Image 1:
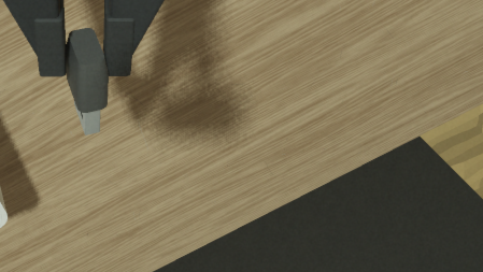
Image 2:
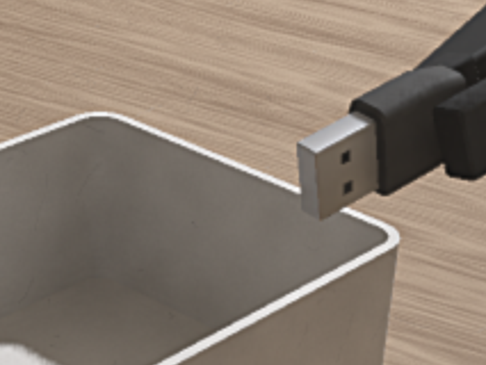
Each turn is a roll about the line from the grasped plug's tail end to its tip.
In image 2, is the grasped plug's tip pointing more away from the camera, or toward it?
Toward
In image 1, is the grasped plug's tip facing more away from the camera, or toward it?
Away
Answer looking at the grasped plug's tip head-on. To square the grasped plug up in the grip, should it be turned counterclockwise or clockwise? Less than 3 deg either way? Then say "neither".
Counterclockwise
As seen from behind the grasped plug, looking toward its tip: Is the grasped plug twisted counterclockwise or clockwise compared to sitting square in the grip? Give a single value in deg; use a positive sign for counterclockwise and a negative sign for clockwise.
15
